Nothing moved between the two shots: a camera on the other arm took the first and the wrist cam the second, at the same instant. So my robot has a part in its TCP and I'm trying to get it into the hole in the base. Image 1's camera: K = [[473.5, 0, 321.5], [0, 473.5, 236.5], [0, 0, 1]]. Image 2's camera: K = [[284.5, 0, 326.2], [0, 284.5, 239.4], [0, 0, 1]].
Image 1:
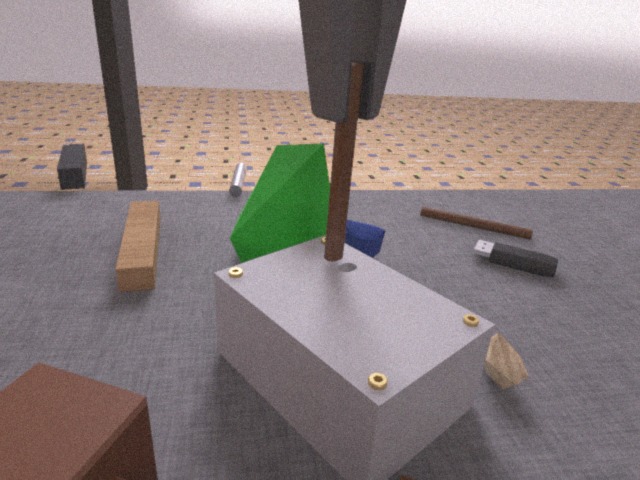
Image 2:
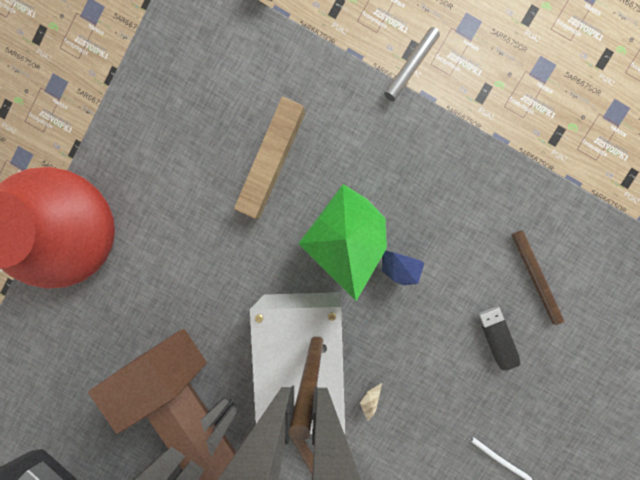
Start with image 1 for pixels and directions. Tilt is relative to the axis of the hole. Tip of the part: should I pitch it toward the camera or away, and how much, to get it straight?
Toward, 3°

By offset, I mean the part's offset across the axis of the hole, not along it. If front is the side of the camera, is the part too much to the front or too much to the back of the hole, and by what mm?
Too much to the back, 3 mm.

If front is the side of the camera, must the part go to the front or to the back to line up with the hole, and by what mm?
To the front, 3 mm.

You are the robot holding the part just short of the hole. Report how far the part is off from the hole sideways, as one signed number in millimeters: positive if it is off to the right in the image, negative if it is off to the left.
-5 mm

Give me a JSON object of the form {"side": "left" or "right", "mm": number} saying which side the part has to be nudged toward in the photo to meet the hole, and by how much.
{"side": "right", "mm": 5}

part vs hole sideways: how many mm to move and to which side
5 mm, right
